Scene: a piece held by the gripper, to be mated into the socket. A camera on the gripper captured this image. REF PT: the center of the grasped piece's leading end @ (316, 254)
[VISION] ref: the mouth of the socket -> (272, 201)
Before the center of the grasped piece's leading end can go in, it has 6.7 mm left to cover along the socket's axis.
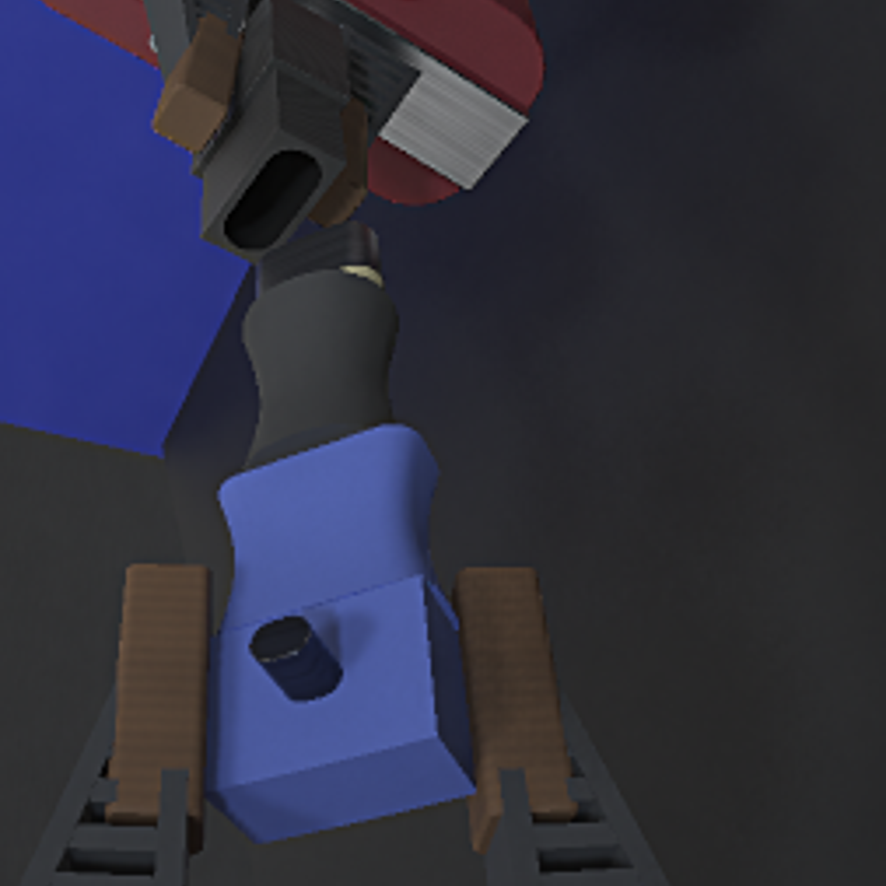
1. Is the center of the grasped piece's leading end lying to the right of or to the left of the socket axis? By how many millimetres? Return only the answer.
Right, 6.2 mm
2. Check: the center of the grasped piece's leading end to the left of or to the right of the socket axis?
Right
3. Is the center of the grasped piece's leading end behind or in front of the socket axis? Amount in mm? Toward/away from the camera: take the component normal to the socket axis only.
Behind, 5.2 mm
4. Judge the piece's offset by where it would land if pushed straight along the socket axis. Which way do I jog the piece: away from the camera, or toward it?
toward
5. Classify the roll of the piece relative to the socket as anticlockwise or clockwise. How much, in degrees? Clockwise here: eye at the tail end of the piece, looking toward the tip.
Clockwise, 32.4 degrees
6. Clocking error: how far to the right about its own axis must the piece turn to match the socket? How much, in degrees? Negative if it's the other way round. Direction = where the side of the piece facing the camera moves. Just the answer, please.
-32.4
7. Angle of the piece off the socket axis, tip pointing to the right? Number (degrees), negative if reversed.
0.8
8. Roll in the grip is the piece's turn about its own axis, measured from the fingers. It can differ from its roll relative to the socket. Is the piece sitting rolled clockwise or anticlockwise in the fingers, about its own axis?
Anticlockwise
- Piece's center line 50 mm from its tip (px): (329, 506)
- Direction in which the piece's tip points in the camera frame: [0.03, -0.62, 0.78]
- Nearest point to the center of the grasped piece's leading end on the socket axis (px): (272, 227)
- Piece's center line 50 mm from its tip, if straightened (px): (335, 510)
